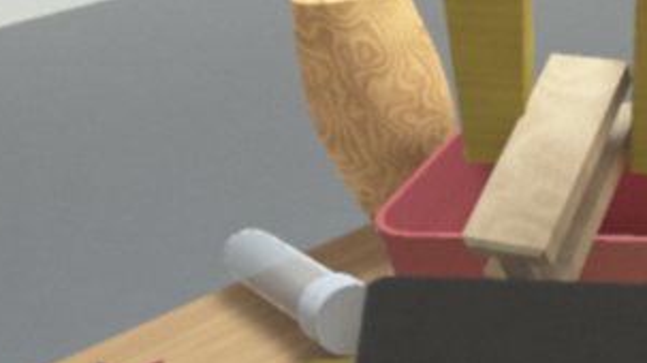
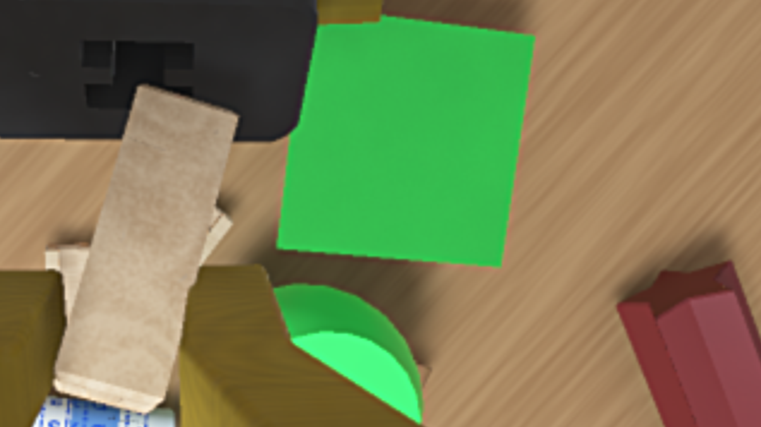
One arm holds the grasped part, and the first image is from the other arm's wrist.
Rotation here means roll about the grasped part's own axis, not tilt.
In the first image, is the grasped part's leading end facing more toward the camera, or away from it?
Toward
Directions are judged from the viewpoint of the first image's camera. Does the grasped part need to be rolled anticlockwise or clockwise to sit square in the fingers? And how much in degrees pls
Clockwise, 12 degrees
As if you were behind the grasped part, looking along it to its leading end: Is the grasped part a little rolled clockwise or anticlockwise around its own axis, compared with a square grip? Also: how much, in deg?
Clockwise, 12 degrees
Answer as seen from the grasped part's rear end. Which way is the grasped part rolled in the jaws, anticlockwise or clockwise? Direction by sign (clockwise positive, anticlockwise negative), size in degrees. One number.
+12
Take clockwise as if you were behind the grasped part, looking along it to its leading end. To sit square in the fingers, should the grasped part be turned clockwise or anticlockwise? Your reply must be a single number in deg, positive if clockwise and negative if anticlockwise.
-12
